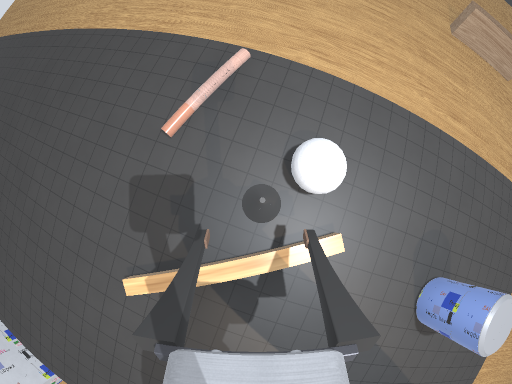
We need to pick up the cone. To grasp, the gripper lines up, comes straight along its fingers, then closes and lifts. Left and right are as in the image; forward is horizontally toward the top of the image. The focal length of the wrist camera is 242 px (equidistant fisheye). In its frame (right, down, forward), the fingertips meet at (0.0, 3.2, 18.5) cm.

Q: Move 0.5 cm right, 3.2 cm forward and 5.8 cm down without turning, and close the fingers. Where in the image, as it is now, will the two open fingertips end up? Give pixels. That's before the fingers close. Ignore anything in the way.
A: (225, 199) and (296, 199)

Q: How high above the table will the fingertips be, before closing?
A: 0.9 cm

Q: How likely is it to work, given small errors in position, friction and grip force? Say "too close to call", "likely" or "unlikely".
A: too close to call
